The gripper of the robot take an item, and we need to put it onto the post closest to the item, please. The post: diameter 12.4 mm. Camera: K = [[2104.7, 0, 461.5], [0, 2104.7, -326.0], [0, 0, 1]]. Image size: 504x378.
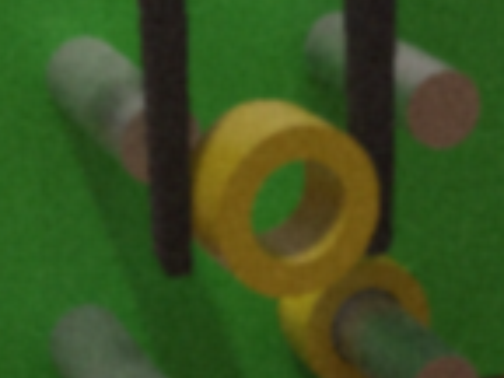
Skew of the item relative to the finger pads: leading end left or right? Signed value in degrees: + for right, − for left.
-11

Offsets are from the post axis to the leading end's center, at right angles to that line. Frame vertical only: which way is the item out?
Toward the top

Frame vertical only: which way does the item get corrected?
Toward the bottom
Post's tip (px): (161, 142)
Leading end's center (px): (258, 183)
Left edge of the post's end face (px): (120, 147)
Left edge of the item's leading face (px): (179, 195)
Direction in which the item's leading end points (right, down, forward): [-0.47, -0.04, 0.88]
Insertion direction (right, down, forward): [-0.41, -0.05, 0.91]
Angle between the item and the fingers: 94 deg
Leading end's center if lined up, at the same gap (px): (220, 195)
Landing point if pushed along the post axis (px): (196, 132)
